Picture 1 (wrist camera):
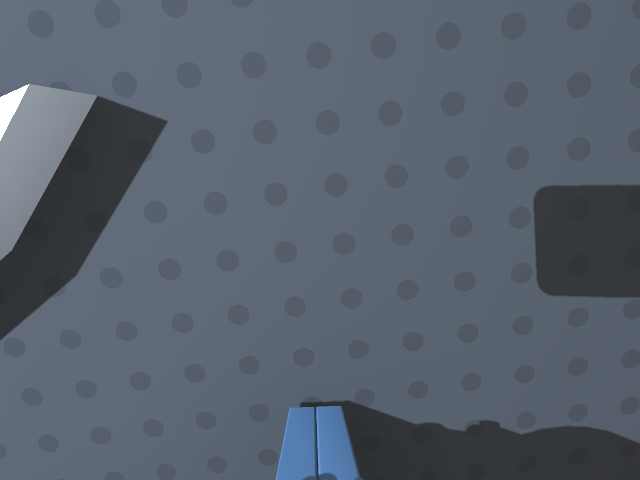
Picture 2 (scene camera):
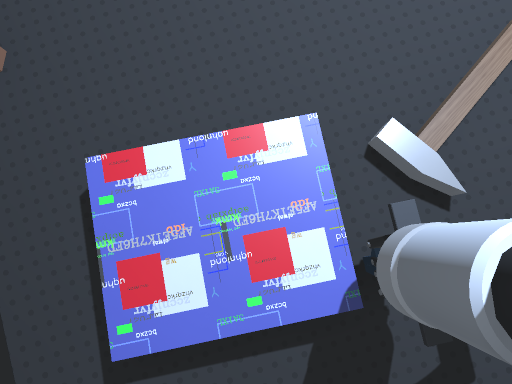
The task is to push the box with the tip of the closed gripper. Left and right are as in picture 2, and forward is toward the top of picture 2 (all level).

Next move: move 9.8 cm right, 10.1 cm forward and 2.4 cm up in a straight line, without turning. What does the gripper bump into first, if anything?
The hammer
